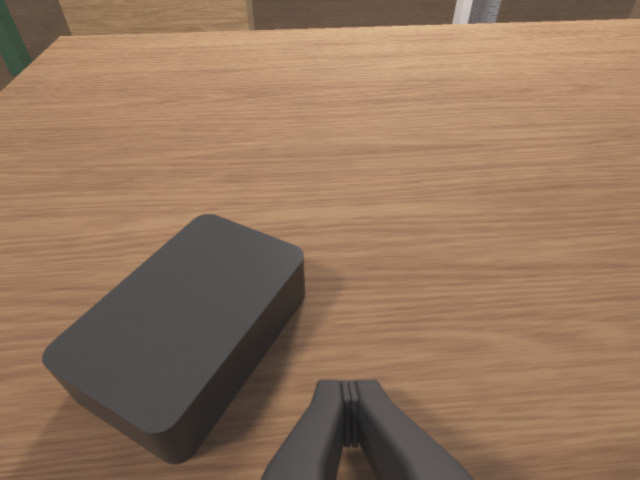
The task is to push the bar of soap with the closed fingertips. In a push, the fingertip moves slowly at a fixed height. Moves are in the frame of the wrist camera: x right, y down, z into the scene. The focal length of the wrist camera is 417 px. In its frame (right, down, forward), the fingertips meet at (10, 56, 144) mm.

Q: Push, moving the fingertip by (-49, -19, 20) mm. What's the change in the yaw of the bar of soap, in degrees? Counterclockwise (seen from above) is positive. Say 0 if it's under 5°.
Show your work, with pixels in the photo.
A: The push goes from (347, 401) to (220, 334).
In the photo, it goes mostly left.
The center of mass is at (194, 318). Projected to the push's height, it's at (196, 324).
The push's line passes through the center of mass.
Pushing left, through the center of mass, slides it with almost no turn.
Answer: 0
